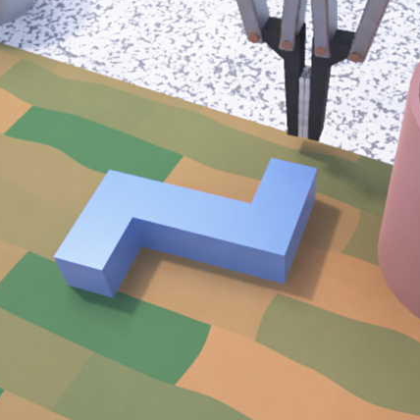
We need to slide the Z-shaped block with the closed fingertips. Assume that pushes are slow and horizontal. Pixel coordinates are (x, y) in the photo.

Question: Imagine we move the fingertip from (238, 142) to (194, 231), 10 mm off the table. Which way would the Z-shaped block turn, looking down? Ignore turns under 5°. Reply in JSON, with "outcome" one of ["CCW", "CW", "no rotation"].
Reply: {"outcome": "no rotation"}
